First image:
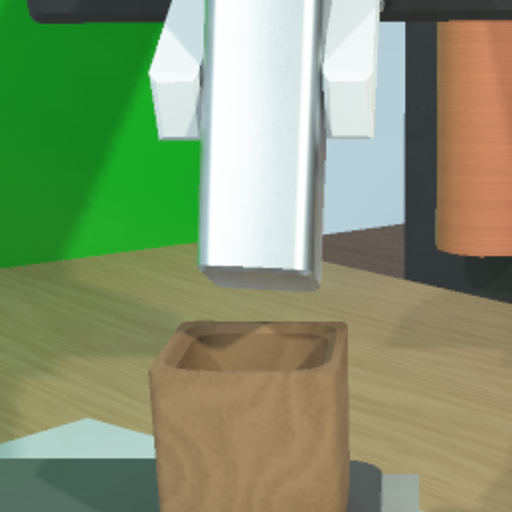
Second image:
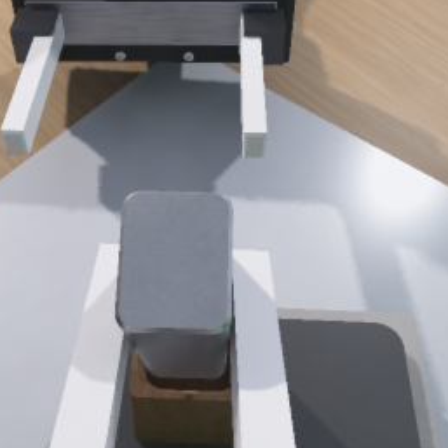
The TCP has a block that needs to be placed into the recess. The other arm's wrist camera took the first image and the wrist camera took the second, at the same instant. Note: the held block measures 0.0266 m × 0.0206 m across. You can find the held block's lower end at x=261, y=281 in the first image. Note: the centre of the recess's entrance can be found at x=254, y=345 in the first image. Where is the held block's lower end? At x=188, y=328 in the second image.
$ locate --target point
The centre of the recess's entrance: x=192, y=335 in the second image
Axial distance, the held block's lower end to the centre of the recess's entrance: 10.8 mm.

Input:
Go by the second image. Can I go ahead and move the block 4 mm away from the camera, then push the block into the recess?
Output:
No. Tilt the block's top 2 degrees right and 18 degrees away from the camera, pivoting on its tip. Then make that move, and guide it straight in.
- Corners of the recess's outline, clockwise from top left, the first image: x=196, y=324, x=330, y=325, x=319, y=368, x=168, y=367
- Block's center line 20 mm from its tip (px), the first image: x=265, y=169
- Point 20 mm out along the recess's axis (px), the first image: x=249, y=233
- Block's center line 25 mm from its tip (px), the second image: x=184, y=308
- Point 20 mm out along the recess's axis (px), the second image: x=194, y=298
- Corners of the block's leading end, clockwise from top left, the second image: x=155, y=282, x=224, y=284, x=222, y=376, x=150, y=374
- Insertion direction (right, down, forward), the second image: [-0.03, 0.59, 0.81]
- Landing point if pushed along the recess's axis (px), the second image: x=187, y=347
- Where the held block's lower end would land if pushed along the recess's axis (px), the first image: x=263, y=340
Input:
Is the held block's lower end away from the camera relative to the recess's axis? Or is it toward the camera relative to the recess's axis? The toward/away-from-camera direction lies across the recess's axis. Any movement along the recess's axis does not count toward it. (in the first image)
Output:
Away
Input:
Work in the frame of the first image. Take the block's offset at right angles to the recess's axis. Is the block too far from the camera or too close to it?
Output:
Too far from the camera, by 4 mm.
